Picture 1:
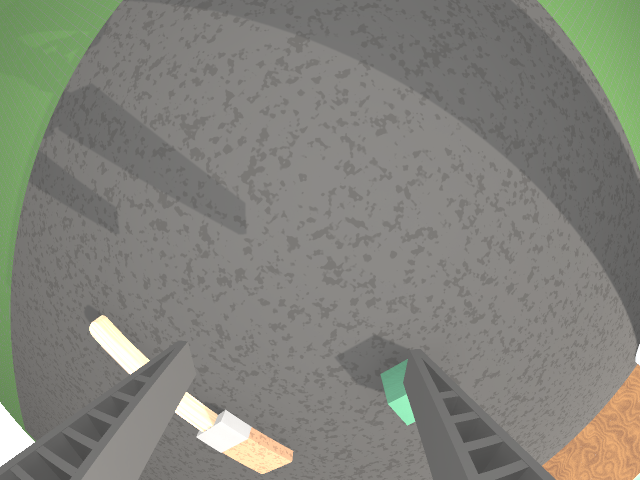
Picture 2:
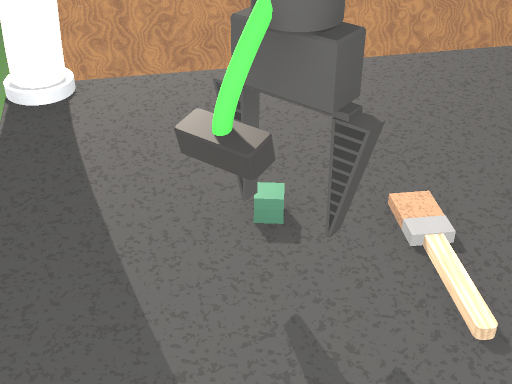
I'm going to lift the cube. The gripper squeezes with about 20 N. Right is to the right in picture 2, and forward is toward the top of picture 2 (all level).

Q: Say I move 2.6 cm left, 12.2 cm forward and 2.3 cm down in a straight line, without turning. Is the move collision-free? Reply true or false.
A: true
